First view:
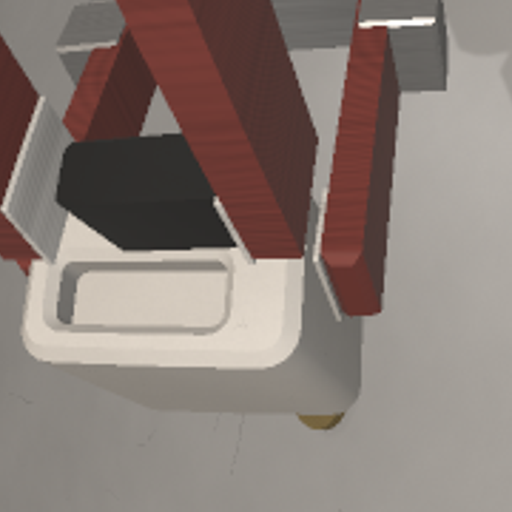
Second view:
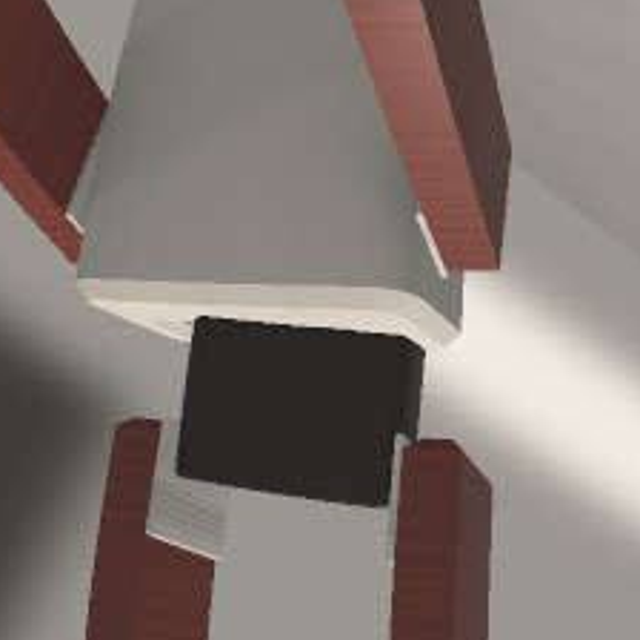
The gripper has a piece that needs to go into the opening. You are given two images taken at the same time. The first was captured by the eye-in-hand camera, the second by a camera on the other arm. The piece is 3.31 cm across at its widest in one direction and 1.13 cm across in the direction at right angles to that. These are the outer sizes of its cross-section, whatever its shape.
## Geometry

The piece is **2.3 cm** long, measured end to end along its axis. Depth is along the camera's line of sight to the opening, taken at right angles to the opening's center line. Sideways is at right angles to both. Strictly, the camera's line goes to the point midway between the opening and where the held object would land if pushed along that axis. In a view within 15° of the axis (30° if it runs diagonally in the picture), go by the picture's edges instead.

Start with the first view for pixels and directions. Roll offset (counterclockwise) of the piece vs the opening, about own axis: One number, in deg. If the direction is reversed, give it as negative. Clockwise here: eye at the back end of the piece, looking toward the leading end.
0
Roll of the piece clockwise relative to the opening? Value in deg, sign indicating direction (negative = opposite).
0
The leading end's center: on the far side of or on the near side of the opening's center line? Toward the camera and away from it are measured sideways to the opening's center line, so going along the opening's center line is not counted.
near side
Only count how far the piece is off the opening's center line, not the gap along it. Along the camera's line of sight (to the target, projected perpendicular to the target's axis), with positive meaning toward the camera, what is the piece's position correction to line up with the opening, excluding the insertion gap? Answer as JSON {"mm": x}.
{"mm": -2.8}
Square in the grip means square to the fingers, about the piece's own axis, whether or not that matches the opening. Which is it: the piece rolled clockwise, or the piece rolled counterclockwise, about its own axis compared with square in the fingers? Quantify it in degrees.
0°
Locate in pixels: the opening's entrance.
[133, 289]
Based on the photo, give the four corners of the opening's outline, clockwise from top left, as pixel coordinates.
[58, 257], [224, 256], [219, 323], [49, 320]
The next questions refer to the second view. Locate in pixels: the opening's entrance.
[264, 334]
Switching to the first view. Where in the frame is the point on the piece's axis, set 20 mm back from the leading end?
[152, 174]
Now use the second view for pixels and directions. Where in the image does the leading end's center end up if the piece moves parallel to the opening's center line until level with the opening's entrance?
[309, 321]
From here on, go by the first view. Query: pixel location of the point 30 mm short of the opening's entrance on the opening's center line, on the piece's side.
[51, 229]
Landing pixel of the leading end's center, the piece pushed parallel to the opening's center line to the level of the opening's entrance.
[206, 223]
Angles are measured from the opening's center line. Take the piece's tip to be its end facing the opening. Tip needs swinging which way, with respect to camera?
Away from the camera.
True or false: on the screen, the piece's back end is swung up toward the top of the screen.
False
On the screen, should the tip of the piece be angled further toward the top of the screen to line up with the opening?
No
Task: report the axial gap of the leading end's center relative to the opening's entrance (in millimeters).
1.6 mm
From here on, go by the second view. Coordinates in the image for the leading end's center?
[308, 332]
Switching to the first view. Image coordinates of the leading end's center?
[203, 220]
